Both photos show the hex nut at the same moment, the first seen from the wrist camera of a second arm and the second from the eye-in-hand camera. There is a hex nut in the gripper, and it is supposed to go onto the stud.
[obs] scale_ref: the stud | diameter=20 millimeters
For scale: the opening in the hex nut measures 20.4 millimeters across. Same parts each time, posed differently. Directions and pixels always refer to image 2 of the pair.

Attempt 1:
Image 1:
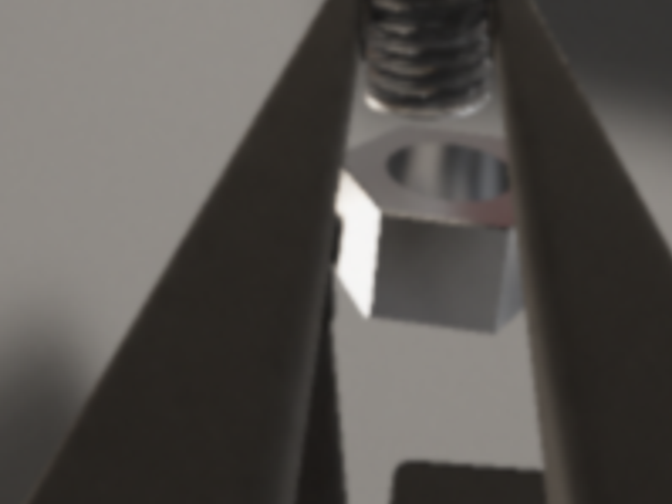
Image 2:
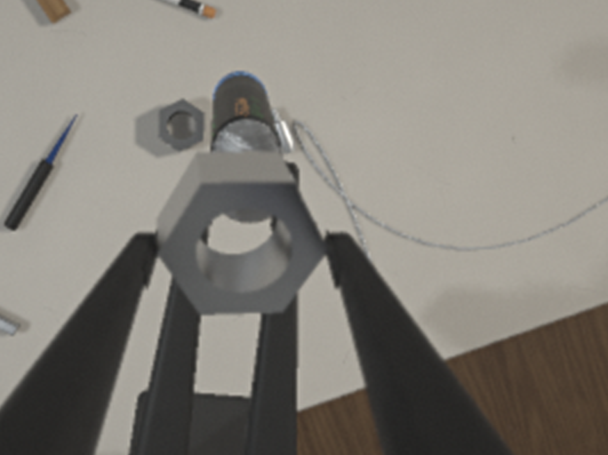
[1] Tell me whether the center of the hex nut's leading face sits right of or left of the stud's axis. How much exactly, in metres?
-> 0.0042 m left
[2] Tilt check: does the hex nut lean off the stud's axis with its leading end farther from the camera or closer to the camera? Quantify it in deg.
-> 4° closer
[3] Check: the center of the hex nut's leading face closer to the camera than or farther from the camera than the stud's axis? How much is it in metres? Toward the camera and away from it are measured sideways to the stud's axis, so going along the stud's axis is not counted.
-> 0.0020 m farther
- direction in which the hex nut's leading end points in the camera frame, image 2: [-0.11, -0.51, 0.85]

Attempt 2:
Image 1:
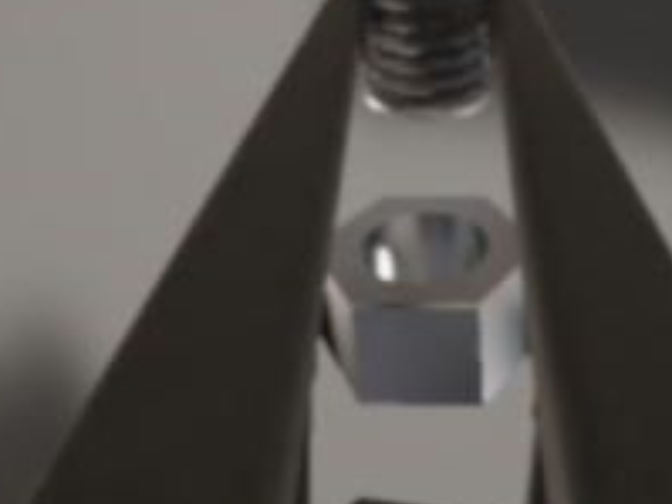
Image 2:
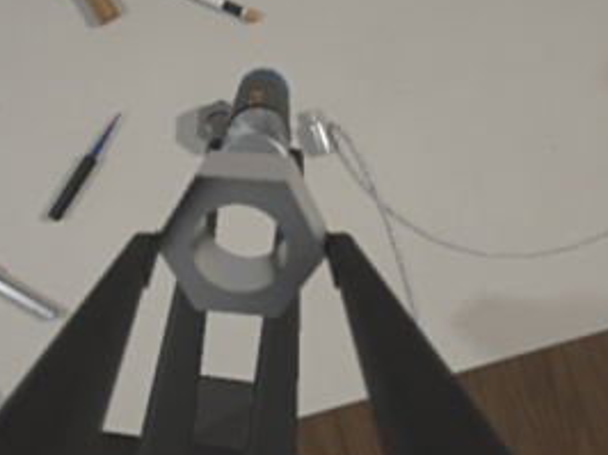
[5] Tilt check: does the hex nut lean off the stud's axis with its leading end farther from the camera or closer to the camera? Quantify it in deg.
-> 1° closer
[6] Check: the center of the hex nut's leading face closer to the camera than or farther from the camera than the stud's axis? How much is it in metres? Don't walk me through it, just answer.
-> 0.0038 m farther
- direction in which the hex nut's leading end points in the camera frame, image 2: [0.14, -0.46, 0.88]
